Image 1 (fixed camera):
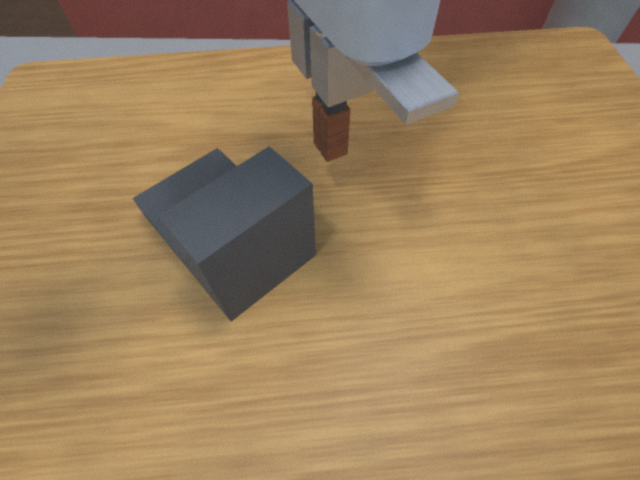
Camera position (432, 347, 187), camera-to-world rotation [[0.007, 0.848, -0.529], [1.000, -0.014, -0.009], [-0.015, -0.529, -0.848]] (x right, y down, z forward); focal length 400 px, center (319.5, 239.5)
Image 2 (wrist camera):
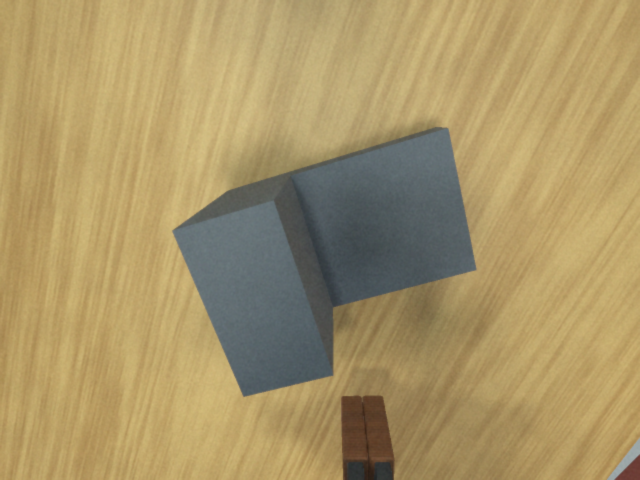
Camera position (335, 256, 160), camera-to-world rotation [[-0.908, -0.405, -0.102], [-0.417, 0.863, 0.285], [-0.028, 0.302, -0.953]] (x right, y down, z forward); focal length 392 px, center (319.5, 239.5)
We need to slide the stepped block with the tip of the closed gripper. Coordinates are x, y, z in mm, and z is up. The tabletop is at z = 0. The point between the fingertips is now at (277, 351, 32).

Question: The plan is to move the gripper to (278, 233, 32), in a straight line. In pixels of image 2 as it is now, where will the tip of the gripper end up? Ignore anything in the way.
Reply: (531, 123)

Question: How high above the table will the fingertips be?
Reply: 32 mm

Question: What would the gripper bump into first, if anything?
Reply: Nothing

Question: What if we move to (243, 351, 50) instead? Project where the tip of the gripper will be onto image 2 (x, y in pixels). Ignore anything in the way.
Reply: (450, 478)

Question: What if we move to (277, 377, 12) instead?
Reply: (333, 419)

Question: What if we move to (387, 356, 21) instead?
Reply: (104, 297)
